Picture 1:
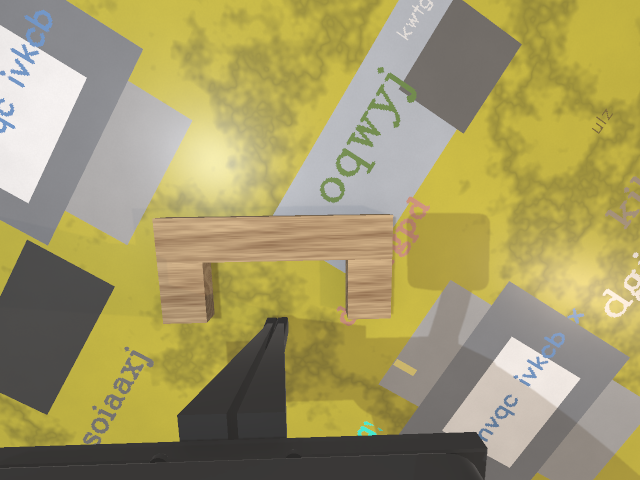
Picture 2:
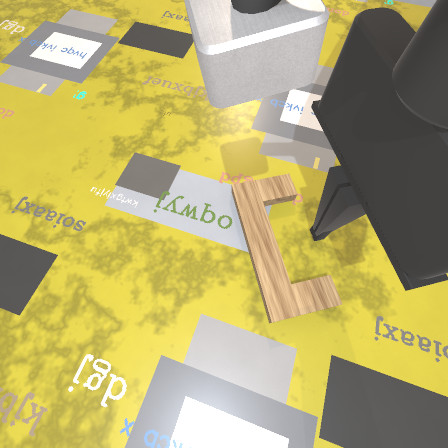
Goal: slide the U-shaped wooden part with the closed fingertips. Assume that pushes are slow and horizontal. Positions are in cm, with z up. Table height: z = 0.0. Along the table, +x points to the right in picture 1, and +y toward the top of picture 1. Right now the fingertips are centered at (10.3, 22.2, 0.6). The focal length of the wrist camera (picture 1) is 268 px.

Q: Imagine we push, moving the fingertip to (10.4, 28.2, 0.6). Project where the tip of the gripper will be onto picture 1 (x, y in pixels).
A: (277, 227)

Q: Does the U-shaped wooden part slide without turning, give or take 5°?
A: Yes.
